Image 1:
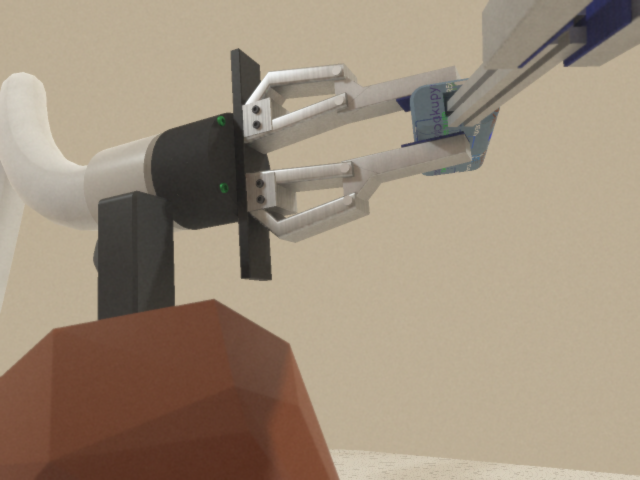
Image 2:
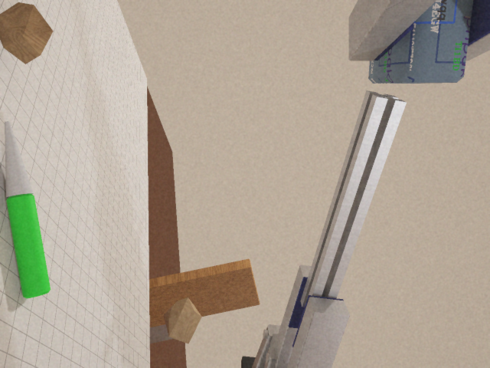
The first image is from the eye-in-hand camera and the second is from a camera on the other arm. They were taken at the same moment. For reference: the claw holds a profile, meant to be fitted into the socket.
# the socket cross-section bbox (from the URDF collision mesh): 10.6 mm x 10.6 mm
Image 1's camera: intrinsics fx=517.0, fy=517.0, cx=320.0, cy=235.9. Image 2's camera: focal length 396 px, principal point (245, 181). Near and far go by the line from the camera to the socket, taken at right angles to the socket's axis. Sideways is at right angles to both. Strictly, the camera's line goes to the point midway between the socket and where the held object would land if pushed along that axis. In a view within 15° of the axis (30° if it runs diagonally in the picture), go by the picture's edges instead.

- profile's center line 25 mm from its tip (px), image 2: (362, 166)

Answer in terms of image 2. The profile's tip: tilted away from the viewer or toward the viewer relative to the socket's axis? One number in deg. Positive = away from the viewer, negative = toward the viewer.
-6

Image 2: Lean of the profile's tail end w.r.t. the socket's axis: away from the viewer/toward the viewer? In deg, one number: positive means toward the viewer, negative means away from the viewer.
-6
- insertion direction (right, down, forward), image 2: [0.00, -0.97, -0.23]
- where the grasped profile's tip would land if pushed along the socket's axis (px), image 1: (459, 118)
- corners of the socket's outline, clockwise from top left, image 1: (442, 92), (469, 88), (472, 112), (445, 116)
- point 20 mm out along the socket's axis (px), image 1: (459, 80)
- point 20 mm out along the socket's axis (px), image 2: (402, 144)
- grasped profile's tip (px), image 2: (385, 96)
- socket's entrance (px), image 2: (407, 83)
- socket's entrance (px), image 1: (457, 102)
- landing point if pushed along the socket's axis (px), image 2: (386, 83)

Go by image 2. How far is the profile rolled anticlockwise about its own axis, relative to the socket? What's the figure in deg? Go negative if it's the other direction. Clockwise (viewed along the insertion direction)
-4

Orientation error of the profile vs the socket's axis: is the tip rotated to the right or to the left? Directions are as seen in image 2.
right

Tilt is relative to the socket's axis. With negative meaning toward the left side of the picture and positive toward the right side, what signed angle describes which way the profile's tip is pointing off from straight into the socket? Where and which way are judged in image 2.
+14°
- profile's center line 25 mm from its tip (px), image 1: (478, 97)

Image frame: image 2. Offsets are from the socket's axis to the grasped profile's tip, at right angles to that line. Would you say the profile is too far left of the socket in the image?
Yes

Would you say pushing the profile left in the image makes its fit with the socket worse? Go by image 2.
Yes
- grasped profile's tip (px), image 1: (460, 114)

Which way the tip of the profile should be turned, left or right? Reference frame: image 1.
It should be turned to the right.

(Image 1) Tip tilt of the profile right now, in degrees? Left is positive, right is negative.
+12°

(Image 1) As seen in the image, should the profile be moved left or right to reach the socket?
Left

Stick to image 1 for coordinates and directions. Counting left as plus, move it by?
1.7 mm
